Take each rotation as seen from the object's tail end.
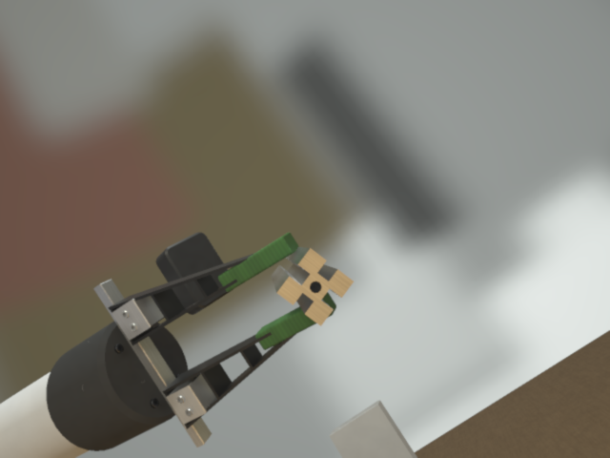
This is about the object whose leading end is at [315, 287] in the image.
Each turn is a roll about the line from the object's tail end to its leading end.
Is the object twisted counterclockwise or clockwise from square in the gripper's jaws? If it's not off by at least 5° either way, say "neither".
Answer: Clockwise
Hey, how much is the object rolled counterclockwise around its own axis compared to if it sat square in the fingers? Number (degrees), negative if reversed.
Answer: -20
